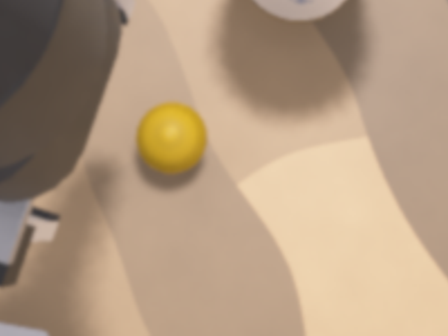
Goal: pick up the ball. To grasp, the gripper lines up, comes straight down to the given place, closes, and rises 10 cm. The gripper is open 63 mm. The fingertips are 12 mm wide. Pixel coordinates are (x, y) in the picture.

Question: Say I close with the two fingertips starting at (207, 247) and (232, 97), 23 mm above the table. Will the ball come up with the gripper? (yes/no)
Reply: no
